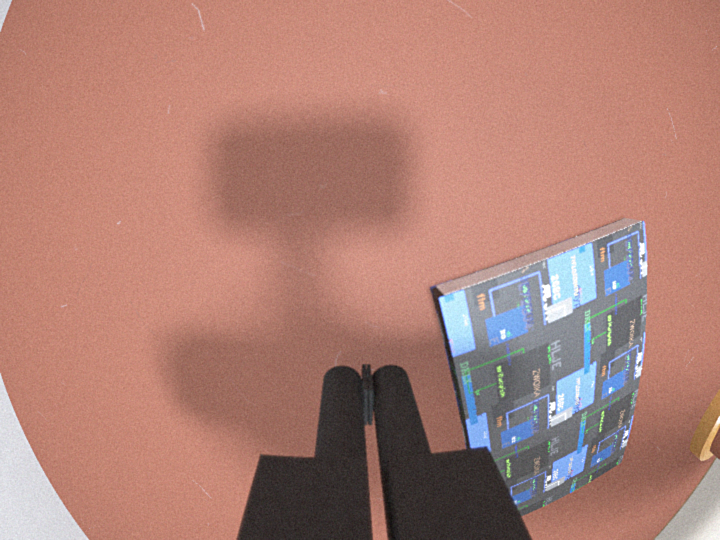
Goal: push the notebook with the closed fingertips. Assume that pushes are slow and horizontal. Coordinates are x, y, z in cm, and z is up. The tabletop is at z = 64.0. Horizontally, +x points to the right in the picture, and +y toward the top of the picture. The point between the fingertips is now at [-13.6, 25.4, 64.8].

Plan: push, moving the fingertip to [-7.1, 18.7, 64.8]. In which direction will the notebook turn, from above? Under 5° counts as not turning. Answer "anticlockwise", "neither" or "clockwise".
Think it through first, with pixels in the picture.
The push goes from [365, 381] to [494, 480].
In the picture, it goes mostly right.
The center of mass is at [561, 405].
The push's line passes below the center of mass.
Pushing right, below the center of mass, turns it counterclockwise.
Answer: anticlockwise
